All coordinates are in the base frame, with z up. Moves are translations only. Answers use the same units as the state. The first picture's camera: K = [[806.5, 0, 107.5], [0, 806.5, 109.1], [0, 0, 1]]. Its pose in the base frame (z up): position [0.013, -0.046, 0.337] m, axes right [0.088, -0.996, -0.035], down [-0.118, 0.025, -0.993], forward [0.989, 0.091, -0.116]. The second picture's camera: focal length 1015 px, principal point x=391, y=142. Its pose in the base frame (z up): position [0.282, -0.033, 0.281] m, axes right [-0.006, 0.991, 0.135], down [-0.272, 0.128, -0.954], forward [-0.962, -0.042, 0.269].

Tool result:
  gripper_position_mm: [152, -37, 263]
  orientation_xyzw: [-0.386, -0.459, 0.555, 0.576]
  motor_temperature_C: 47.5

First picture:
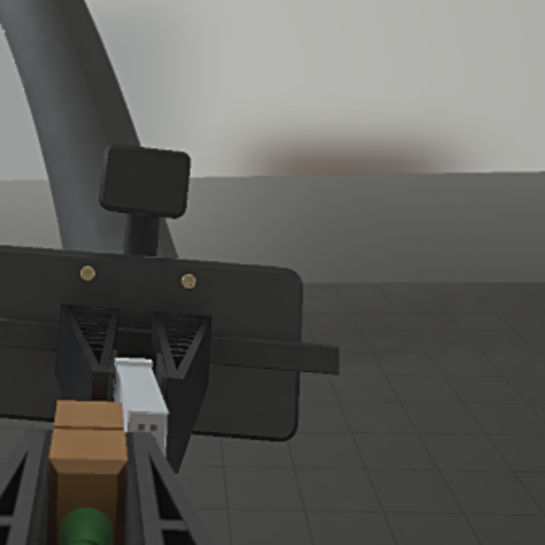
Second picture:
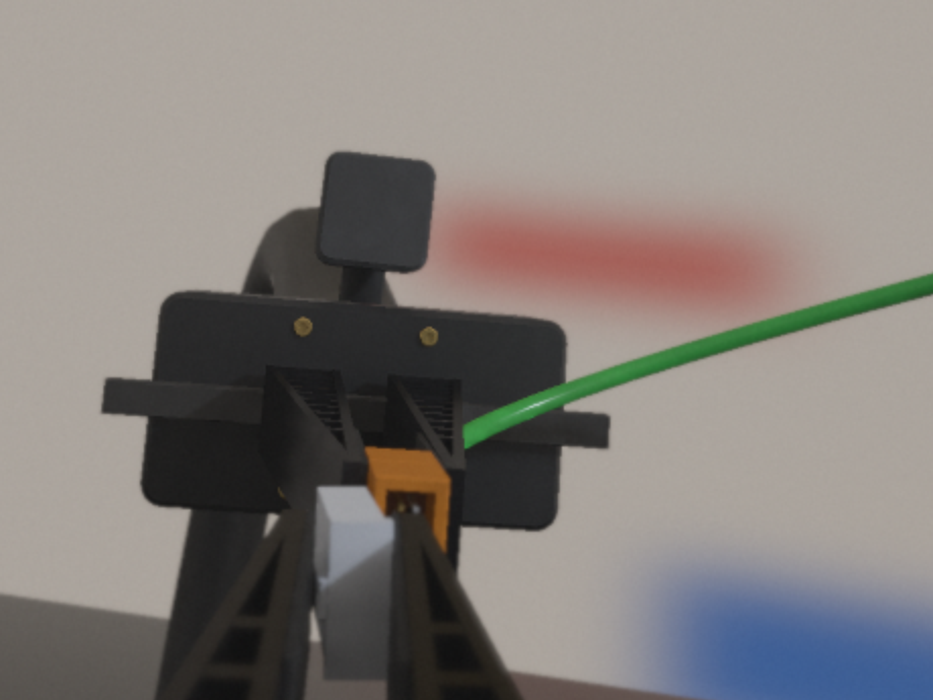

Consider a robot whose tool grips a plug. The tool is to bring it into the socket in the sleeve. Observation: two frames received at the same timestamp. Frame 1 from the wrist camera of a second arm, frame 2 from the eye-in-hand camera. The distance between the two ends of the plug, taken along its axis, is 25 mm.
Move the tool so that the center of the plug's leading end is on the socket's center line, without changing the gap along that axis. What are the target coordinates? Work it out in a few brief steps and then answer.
Now at [152, -37, 263]
Move by [-1, 9, 0]
x: 152 - 1 = 151
y: -37 + 9 = -28
z: 263 + 0 = 263
=> [151, -28, 263]
